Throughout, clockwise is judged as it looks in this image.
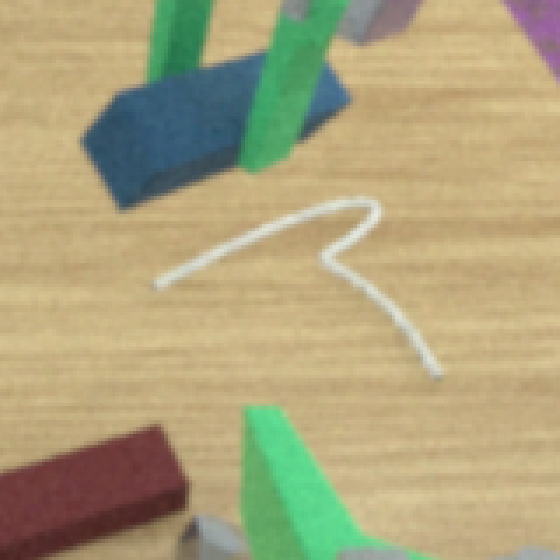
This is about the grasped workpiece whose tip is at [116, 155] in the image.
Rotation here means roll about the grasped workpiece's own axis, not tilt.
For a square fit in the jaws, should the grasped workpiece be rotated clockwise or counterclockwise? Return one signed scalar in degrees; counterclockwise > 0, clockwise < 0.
+30
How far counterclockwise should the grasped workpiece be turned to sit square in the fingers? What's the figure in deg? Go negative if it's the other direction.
+30
